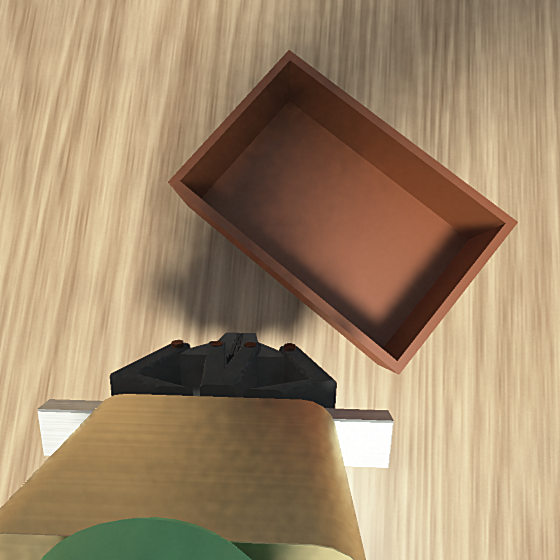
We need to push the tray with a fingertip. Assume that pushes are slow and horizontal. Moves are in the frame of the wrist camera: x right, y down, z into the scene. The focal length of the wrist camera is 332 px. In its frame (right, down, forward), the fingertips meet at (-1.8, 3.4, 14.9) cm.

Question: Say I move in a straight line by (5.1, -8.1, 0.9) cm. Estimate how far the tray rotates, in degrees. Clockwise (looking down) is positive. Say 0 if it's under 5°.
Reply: 0

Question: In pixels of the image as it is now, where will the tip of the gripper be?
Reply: (349, 180)

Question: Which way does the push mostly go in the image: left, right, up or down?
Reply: up

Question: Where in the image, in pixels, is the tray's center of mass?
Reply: (333, 216)

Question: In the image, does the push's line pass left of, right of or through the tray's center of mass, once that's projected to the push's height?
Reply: Through it

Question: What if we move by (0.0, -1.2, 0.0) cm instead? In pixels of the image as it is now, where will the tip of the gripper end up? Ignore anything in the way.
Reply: (240, 329)
